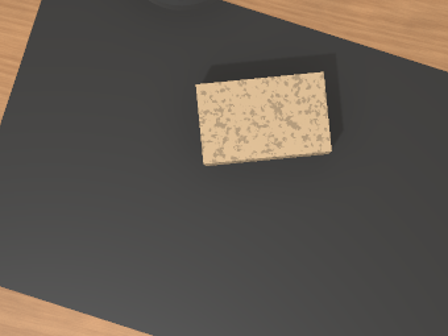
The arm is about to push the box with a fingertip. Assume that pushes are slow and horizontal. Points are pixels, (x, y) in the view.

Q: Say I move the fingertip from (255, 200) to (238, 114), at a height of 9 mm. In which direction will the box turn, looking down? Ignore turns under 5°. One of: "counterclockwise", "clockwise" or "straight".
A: clockwise
